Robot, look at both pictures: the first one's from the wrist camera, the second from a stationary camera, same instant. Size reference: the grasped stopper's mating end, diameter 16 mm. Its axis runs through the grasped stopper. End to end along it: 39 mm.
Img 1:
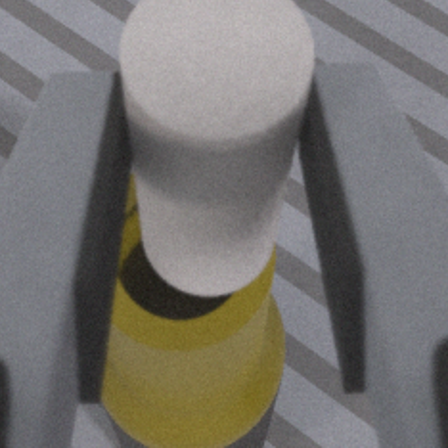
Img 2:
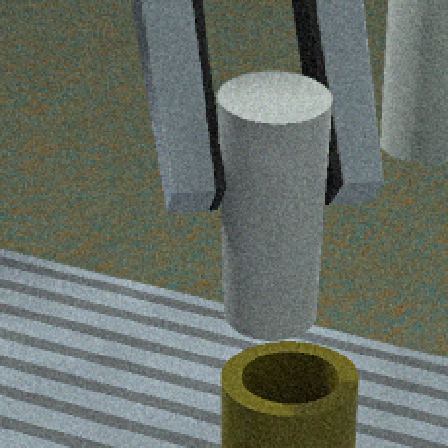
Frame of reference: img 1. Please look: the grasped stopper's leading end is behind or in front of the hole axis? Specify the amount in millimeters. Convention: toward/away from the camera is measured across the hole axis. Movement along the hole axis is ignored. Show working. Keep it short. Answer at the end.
Img 1: lower end at (209, 228), hole at (181, 250)
Img 2: lower end at (270, 312), hole at (290, 377)
Let g be the gap along the axis, d the offset away from img 1's camera, and s the offset to the right in img 1
s ≈ 3.4 mm
In img 1 it looks 2.0 mm out along the axis: 0.27 g + 0.96 d - 0.04 s = 2.0
In img 2 it looks 10.4 mm out along the axis: 0.84 g - 0.52 d - 0.14 s = 10.4
Solving: g = 12.2 mm, d = -1.2 mm
Answer: In front, 1.2 mm
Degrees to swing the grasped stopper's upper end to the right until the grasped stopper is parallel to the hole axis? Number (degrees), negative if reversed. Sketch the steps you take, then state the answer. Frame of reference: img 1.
Lower end at (209, 228)
30 mm back along its center line: (214, 101)
If it were straight, that would be at (208, 129)
The difference has a component of 7.6 px to the right
At about 10.84 px/mm, that's 7.6 / 10.84 = 0.7 mm
Its upper end leans asin(0.7 / 30) = 1° that way, so its lower end points to the left
Answer: -1
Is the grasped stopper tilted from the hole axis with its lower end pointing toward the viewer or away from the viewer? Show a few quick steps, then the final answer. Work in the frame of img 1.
If it were straight, the grasped stopper would be seen about 17° from end-on
It's seen about 22° from end-on
Its upper end leans 22 - 17 = 5° away from the viewer, so its lower end points toward the viewer
Answer: Toward
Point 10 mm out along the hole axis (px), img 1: (179, 225)
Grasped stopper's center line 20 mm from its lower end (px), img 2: (272, 208)
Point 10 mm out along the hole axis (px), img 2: (292, 325)
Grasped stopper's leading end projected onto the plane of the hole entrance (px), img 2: (269, 375)
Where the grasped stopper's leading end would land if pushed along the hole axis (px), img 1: (209, 259)
